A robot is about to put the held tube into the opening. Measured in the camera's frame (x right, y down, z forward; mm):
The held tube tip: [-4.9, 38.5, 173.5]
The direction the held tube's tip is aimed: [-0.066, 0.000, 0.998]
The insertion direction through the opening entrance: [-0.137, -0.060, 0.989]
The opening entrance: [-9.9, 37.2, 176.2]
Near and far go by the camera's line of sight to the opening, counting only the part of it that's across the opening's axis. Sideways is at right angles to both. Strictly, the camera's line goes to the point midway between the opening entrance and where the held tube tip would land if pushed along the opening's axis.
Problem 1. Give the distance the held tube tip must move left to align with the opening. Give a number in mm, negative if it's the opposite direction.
4.0
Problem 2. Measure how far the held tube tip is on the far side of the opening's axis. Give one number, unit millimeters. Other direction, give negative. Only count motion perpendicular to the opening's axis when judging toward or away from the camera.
2.5
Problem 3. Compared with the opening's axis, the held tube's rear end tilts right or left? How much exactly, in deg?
3 degrees left
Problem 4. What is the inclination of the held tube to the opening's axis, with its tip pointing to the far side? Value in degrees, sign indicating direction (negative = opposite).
5
